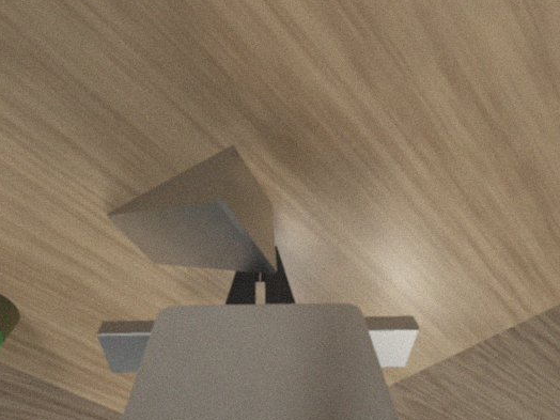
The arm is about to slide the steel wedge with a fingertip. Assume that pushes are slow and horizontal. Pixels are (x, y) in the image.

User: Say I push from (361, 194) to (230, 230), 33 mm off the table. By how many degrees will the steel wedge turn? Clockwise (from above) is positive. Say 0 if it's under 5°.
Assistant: 0
